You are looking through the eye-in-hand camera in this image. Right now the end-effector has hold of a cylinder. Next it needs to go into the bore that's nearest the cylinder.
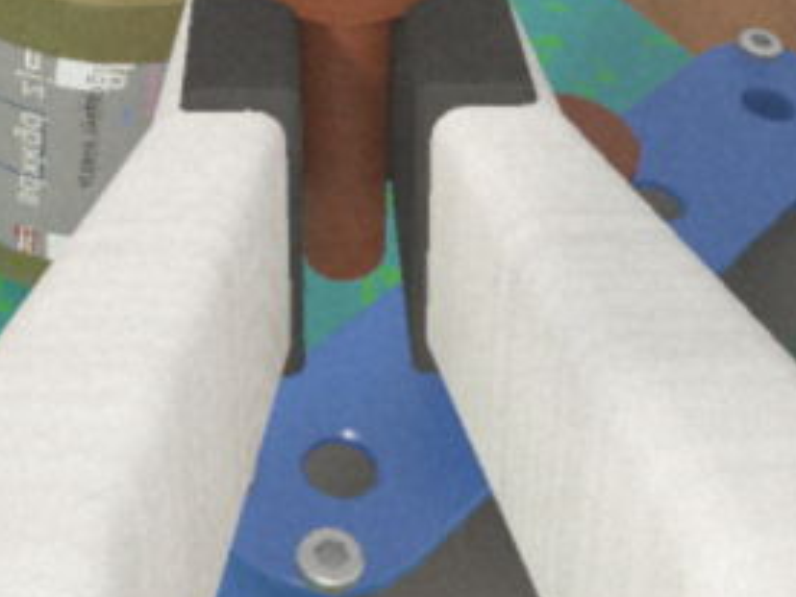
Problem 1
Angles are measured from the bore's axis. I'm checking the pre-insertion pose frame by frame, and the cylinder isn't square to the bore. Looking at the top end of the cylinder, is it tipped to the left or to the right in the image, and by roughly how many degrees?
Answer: To the left, about 7°
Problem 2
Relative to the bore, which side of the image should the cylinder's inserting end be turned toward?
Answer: Left
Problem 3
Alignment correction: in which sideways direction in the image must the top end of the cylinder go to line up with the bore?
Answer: Right
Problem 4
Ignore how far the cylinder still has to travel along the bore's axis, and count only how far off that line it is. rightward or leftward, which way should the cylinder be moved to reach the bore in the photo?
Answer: rightward
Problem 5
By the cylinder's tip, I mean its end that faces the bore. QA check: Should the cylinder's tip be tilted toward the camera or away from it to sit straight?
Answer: The tip should be tilted 9° toward the camera.
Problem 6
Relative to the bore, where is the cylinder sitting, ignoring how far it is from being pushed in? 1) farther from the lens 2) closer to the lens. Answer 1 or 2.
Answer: 2
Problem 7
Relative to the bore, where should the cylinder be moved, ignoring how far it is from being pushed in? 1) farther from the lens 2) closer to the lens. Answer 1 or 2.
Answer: 1
